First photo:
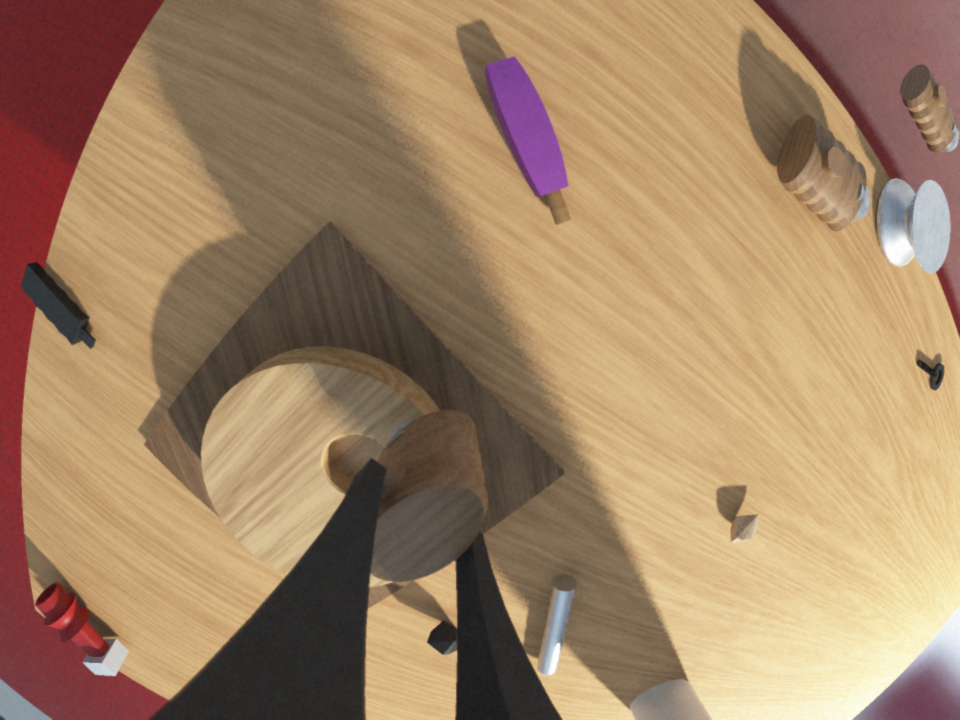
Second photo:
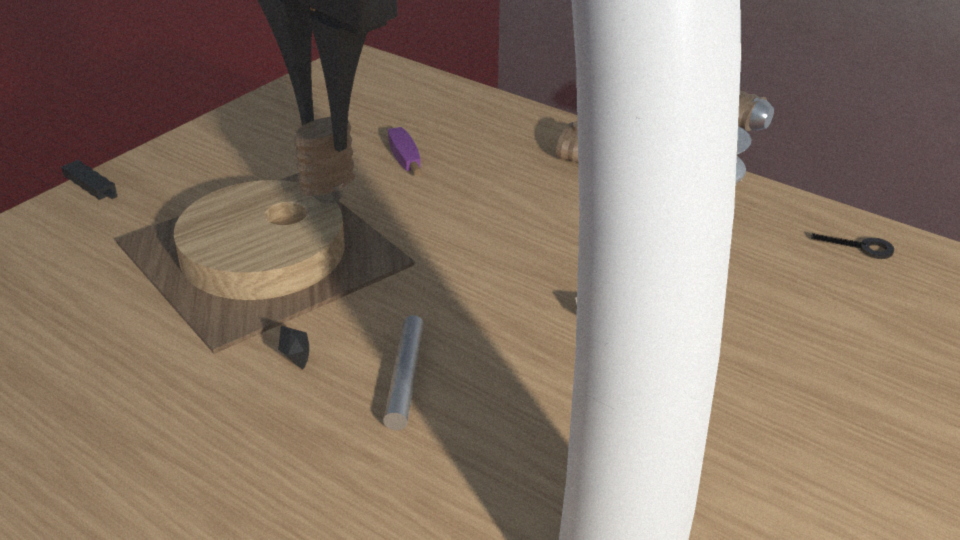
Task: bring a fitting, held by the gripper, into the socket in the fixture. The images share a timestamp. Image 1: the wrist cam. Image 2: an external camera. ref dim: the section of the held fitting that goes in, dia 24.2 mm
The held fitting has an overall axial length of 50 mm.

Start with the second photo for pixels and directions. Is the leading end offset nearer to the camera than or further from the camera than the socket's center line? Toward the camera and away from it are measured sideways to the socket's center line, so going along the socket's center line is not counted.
Further
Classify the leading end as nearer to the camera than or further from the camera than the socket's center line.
Further
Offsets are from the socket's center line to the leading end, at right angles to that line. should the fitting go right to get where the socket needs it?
no
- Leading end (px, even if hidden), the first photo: (425, 442)
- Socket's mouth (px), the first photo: (357, 466)
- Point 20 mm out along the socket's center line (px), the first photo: (347, 498)
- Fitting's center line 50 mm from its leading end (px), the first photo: (420, 538)
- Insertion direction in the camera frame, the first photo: [-0.08, -0.29, 0.95]
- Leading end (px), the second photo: (329, 196)
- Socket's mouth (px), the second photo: (286, 213)
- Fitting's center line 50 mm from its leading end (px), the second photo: (322, 127)
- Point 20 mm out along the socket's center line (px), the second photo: (282, 186)
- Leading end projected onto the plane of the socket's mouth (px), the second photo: (329, 203)
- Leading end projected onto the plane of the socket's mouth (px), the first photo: (425, 434)
